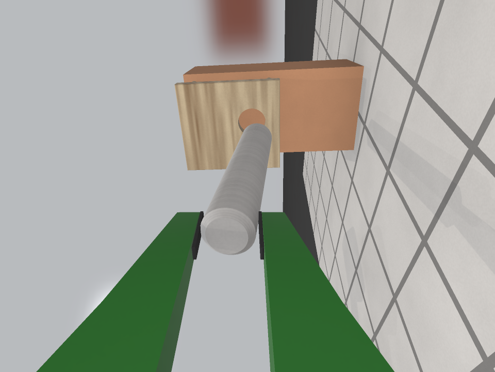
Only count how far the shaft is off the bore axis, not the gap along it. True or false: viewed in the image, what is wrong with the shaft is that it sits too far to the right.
True
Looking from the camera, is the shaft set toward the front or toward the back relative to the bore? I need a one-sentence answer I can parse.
It is set toward the back.
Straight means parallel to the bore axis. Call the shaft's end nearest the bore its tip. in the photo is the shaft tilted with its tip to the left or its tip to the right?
right
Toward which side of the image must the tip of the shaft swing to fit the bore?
Left
